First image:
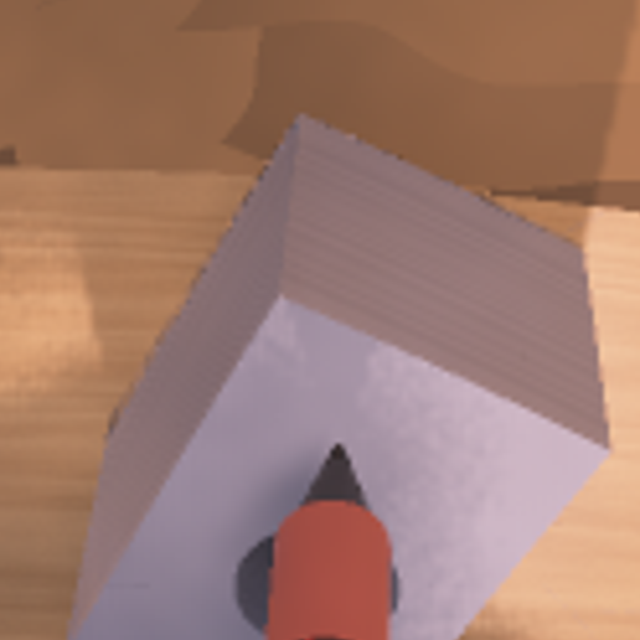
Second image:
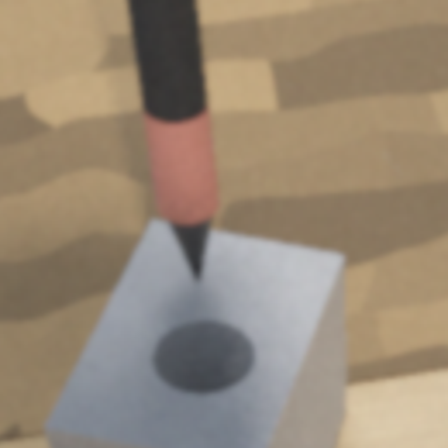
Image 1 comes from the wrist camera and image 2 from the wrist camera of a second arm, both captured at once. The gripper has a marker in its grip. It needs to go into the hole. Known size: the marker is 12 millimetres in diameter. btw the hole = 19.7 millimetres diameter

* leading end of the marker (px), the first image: (338, 448)
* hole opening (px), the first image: (317, 589)
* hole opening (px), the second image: (204, 356)
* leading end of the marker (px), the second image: (198, 279)
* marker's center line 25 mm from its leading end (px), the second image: (184, 177)
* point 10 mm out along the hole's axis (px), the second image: (199, 319)
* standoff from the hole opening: 0 mm
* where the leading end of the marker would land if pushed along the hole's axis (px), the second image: (198, 280)
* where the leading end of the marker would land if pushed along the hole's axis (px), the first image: (338, 447)
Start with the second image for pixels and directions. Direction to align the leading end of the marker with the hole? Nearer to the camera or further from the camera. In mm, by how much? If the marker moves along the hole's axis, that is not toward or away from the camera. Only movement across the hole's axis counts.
nearer, 21 mm
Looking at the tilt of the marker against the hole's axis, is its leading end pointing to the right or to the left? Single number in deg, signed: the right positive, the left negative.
0
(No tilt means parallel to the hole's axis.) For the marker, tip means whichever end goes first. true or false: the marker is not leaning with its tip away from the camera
true
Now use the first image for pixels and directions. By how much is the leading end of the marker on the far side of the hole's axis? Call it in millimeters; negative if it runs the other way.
-21
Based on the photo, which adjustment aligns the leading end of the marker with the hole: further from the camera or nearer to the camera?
further
